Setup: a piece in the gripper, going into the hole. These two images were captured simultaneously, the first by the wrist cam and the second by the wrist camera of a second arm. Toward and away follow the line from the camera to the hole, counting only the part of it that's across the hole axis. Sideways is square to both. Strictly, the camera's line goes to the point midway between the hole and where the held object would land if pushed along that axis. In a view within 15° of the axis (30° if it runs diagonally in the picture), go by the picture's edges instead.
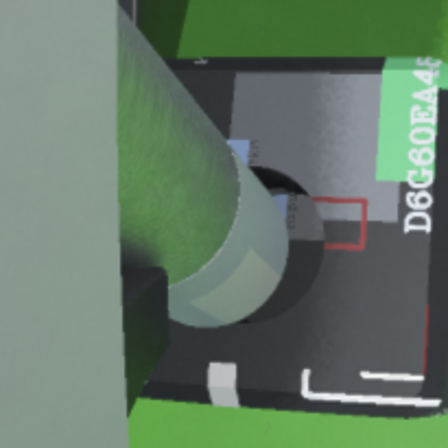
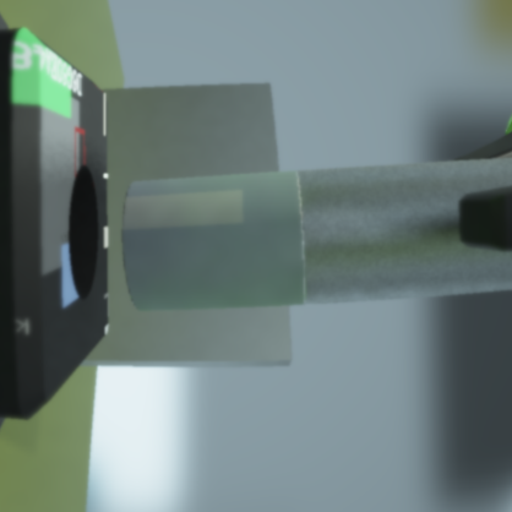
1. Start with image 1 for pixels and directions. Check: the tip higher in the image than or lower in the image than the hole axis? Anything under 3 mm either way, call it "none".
none

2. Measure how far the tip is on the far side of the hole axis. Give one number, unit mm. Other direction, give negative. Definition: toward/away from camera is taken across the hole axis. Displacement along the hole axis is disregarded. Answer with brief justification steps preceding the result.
Image 1: tip at [210, 247], hole at [246, 243]
Image 2: tip at [136, 246], hole at [84, 232]
Let g be the gap along the axis, d the offset away from image 1's camera, and s the offset downward in image 1
s ≈ 2.2 mm
In image 1 it looks 3.6 mm out along the axis: 0.33 g + 0.94 d - 0.02 s = 3.6
In image 2 it looks 7.3 mm out along the axis: 0.98 g - 0.06 d + 0.21 s = 7.3
Solving: g = 7.1 mm, d = 1.4 mm
Final answer: 1.4

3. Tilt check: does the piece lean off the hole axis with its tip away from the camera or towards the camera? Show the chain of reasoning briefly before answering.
Tip at [210, 247]
30 mm back along its center line: [121, 174]
If it were straight, that would be at [99, 200]
The difference has a component of 9.2 px towards the camera
At about 10.07 px/mm, that's 9.2 / 10.07 = 0.9 mm
Its rear end leans asin(0.9 / 30) = 2° that way, so its tip points away from the camera
Final answer: away

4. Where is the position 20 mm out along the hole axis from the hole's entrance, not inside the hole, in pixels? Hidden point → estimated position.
[188, 216]

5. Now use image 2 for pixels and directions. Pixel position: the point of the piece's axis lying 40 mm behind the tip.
[421, 230]

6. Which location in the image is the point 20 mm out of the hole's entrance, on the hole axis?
[228, 232]

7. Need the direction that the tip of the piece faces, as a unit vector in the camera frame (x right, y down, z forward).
[-0.97, 0.06, 0.22]

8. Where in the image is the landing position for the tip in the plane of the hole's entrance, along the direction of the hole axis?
[87, 245]

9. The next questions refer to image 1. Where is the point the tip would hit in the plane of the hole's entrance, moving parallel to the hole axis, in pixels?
[229, 256]

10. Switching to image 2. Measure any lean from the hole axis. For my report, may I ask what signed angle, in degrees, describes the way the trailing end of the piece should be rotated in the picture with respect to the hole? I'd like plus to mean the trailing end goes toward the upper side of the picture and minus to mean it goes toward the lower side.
-3°

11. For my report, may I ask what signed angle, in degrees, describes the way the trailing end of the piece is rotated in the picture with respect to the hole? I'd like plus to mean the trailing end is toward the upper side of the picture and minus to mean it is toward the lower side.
+3°

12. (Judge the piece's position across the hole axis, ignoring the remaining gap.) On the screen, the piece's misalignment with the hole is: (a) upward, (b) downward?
(b) downward

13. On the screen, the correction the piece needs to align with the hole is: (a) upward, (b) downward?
(a) upward
